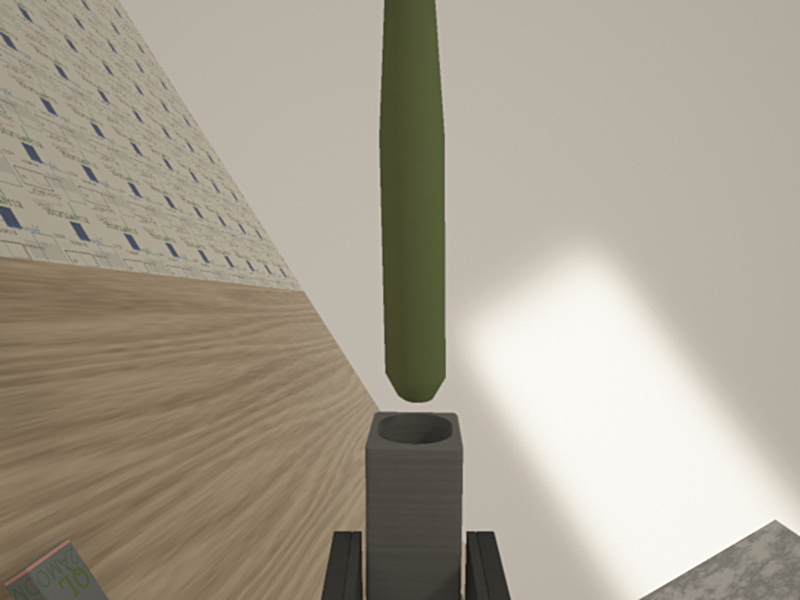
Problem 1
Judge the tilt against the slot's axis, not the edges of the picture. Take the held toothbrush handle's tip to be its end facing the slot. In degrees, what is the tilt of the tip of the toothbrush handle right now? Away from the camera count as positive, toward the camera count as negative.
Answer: +5°
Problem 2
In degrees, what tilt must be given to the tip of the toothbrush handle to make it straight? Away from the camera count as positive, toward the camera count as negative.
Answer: -5°
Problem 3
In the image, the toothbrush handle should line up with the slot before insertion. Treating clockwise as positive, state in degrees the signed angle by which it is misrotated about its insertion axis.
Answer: -29°
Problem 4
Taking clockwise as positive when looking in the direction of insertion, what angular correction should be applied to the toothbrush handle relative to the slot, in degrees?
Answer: 29°
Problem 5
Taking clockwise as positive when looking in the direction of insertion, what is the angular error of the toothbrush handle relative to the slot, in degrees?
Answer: -29°
